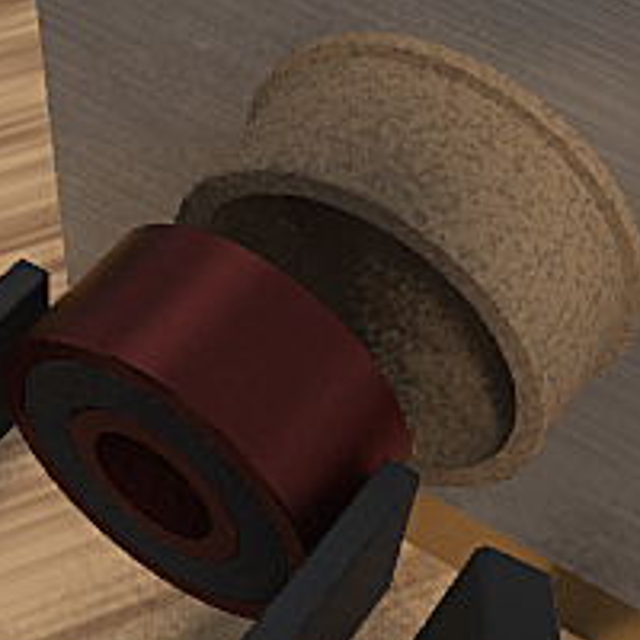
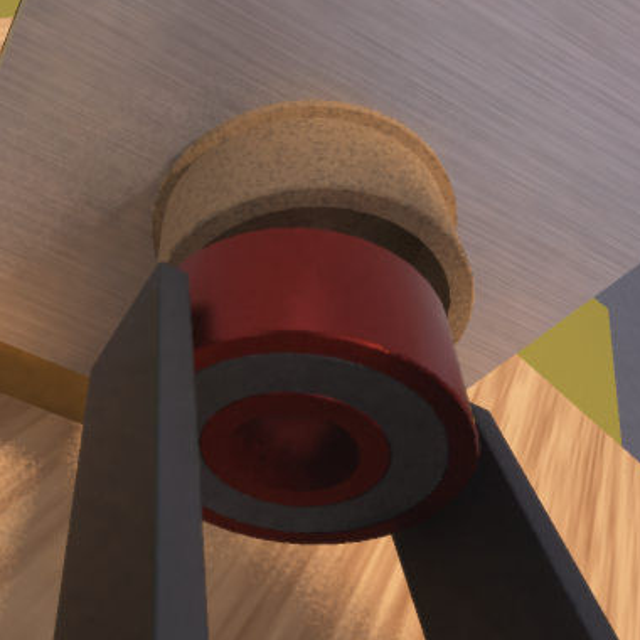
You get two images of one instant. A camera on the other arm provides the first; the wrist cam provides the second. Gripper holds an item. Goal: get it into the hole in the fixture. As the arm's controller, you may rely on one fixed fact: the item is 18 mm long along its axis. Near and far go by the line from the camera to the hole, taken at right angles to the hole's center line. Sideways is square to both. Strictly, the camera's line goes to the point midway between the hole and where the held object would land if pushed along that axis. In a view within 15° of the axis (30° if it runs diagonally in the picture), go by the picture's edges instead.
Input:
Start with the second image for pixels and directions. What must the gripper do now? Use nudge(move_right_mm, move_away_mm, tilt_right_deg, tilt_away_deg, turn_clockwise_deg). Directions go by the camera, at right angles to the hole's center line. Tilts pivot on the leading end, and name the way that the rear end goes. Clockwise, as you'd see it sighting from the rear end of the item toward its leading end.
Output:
nudge(2.9, 5.6, 3, 2, 0)
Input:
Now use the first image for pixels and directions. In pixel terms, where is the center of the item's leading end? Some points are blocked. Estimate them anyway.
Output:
(254, 372)
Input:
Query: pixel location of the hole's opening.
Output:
(350, 339)
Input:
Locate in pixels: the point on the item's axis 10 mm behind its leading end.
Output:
(200, 433)
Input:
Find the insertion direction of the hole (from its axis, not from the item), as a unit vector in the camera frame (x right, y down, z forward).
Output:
[0.53, -0.70, 0.48]
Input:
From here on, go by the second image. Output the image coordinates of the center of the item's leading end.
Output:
(290, 345)
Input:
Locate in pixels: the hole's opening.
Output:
(307, 314)
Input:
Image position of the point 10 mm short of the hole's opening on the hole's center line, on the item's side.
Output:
(313, 362)
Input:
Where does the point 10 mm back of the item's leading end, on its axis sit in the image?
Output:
(291, 400)
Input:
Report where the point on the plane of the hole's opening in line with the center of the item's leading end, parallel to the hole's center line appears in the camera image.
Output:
(286, 290)
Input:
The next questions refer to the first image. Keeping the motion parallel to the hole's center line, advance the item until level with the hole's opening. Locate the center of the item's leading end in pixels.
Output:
(309, 303)
